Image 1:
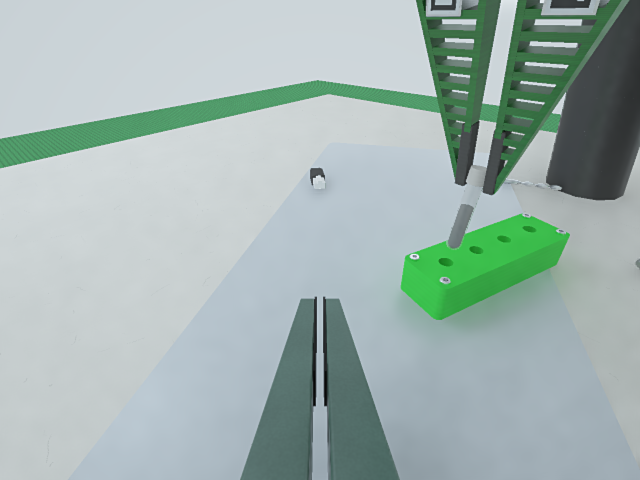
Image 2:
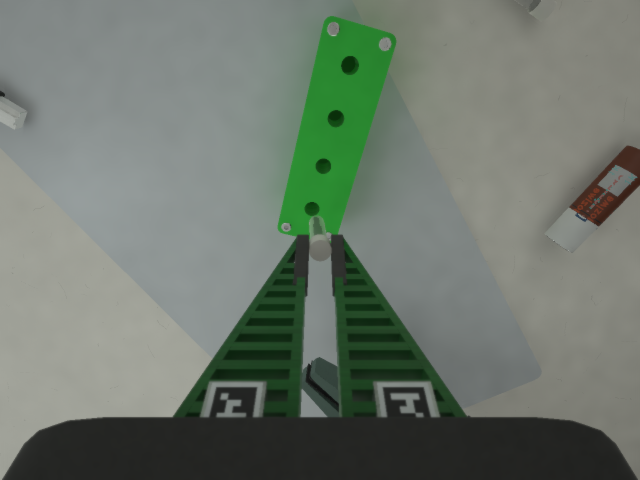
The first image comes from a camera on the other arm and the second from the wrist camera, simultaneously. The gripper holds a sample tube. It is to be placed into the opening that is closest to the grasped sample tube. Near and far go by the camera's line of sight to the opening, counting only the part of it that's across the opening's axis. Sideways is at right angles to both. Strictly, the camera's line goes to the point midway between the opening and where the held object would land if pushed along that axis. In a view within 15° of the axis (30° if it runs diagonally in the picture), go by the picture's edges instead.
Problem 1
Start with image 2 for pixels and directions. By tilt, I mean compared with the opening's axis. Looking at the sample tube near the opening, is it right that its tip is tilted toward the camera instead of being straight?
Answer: No
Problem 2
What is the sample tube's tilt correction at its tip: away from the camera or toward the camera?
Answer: The tip needs 8° toward the camera.
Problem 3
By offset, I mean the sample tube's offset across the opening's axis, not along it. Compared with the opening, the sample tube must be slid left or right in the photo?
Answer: Left
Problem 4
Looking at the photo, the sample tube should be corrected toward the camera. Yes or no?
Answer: Yes
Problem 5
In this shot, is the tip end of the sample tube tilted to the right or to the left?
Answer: It's tilted to the left.
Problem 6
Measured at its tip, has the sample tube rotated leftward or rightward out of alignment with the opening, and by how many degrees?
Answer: Leftward, 2°
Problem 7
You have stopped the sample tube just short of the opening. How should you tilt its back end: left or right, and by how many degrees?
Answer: Left, 2°
